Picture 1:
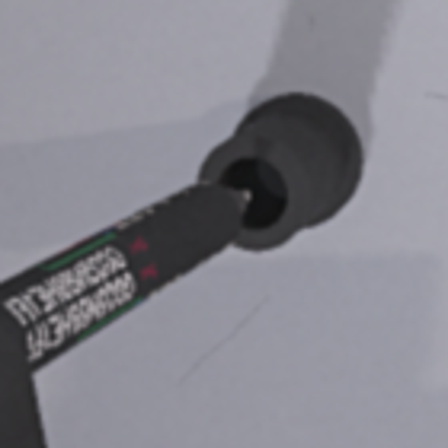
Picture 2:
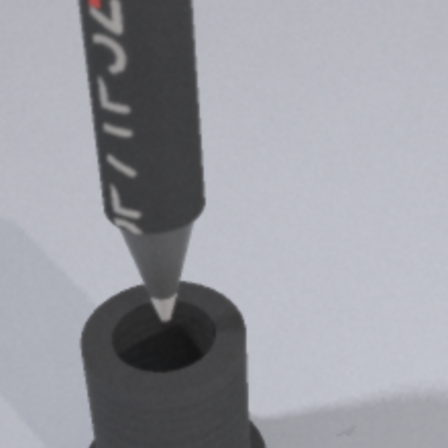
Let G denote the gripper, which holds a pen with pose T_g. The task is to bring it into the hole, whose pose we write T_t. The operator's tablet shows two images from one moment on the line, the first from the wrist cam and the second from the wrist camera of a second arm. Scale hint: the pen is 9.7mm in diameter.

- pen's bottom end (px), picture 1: (246, 195)
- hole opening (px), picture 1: (252, 193)
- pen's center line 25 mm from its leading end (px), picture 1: (177, 234)
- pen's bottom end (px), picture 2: (165, 317)
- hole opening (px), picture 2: (164, 335)
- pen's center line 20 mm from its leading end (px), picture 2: (150, 158)
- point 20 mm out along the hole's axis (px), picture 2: (150, 186)
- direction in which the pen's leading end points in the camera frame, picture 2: [-0.06, 0.81, 0.58]
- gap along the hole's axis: 2.4 mm
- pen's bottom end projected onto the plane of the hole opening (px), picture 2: (166, 334)
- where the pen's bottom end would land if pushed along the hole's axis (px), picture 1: (251, 191)
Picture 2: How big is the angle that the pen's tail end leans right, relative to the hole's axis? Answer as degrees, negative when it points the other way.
0
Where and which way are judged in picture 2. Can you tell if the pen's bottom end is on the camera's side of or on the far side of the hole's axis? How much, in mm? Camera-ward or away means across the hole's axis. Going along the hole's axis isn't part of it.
0.1 mm to the far side
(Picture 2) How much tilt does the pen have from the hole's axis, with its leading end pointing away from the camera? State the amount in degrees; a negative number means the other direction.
-4
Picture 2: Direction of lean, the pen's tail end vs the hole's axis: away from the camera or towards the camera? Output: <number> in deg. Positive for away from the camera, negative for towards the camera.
4
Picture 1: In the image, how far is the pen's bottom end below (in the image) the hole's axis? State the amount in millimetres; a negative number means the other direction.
-0.3
